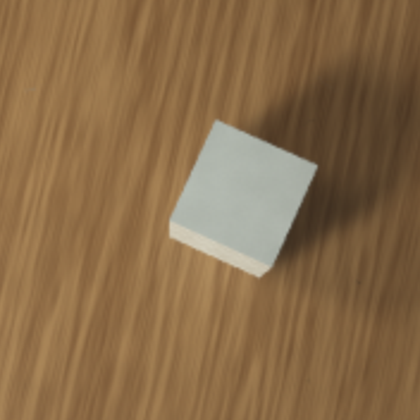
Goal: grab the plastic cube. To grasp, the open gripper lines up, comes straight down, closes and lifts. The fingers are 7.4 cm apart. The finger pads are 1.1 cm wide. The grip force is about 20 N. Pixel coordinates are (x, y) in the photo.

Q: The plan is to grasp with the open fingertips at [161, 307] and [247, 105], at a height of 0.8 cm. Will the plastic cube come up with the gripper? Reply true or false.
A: true
